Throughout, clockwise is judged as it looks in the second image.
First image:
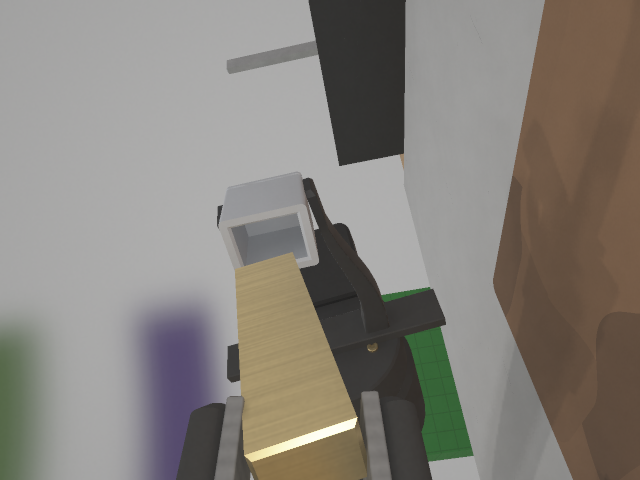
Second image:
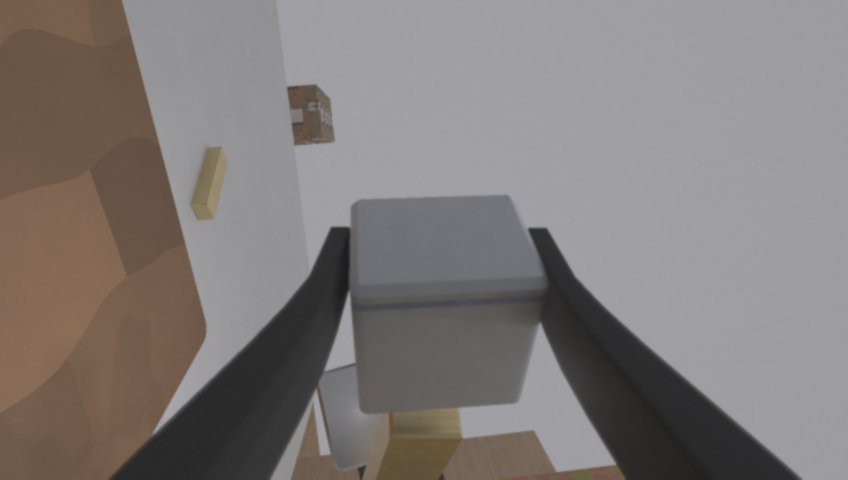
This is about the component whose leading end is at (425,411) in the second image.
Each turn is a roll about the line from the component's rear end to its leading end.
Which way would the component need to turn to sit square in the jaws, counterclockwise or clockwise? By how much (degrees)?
12° counterclockwise
